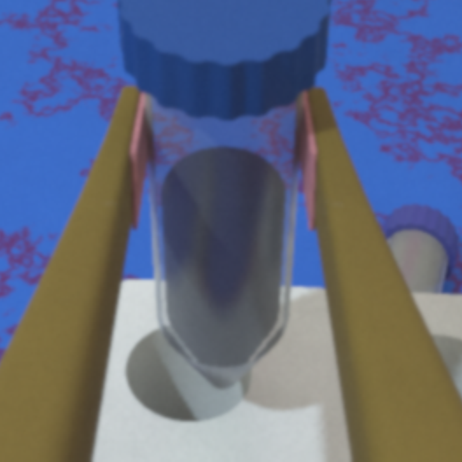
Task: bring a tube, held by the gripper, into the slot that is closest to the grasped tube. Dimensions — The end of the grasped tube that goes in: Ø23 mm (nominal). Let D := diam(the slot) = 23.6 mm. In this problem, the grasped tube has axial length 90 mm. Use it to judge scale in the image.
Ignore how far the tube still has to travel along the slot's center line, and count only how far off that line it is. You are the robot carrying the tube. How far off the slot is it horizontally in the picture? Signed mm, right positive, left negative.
+6.3 mm
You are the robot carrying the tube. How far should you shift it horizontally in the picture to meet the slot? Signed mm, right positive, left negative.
-6.3 mm
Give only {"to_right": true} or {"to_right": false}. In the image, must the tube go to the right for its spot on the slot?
{"to_right": false}
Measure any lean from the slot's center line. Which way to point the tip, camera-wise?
Toward the camera.
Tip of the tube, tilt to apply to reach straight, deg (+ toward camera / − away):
12°
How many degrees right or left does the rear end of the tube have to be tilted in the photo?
3° right.
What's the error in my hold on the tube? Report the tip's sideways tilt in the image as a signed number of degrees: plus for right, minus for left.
3°
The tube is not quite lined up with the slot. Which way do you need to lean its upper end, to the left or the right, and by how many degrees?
To the right, 3°
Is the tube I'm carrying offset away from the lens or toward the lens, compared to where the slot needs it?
It's offset toward the lens.
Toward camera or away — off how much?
2.5 mm toward the camera.
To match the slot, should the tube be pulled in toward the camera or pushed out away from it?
Pushed out
